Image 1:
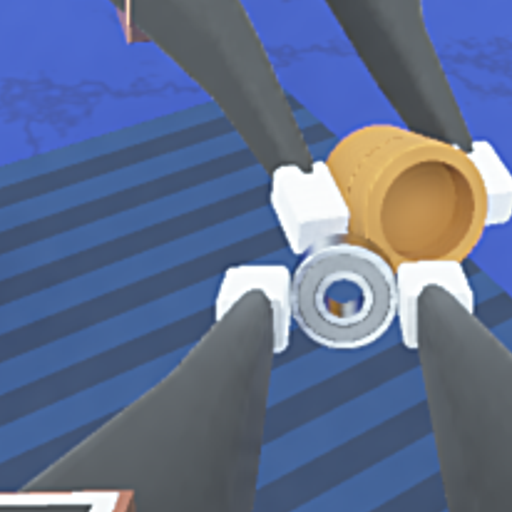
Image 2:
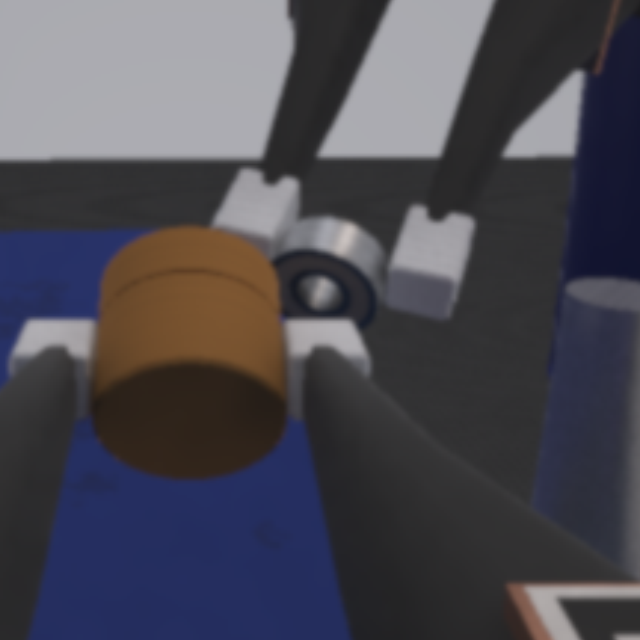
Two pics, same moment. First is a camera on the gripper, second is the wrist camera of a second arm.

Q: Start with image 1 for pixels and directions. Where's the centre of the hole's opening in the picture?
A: x=428, y=211
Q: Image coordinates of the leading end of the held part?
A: x=343, y=284
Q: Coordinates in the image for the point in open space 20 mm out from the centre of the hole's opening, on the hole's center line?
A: x=482, y=238
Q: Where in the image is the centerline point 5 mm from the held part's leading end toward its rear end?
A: x=343, y=293
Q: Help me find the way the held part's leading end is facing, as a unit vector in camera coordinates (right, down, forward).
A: [0.01, -0.29, 0.96]
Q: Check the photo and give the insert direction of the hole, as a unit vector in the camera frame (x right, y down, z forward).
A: [-0.34, -0.26, 0.90]
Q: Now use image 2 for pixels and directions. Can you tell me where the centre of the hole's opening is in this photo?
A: x=189, y=290
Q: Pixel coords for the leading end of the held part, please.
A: x=319, y=293
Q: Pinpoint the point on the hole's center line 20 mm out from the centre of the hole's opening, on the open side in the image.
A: x=189, y=197
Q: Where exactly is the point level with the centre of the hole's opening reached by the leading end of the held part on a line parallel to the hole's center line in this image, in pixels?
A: x=324, y=330
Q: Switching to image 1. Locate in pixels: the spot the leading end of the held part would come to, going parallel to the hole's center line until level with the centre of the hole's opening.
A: x=328, y=272
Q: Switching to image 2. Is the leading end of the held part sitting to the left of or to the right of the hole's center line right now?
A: Right
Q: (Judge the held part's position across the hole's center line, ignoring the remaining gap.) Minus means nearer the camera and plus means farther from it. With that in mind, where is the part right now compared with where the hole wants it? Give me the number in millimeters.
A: +9.9 mm
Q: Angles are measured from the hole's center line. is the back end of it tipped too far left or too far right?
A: right
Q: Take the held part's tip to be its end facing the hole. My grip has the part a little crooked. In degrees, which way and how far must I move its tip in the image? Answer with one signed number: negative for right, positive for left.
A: -20°
